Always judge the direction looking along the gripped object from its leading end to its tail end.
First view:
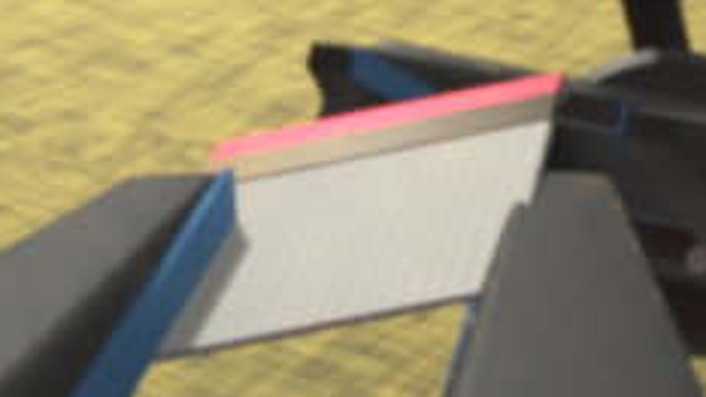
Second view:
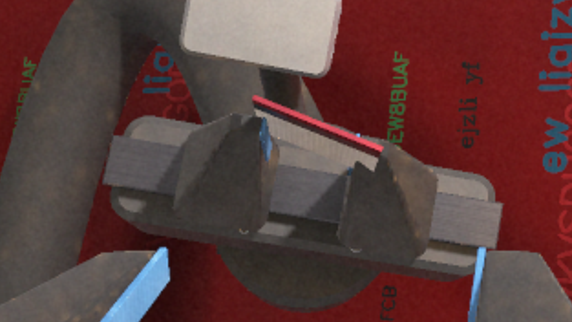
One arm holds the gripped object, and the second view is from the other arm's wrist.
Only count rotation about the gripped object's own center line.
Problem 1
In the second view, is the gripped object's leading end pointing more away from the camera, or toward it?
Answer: toward
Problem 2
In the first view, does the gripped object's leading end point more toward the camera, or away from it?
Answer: away
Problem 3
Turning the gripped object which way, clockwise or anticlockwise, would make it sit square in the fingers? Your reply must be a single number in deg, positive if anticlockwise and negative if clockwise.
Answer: 12
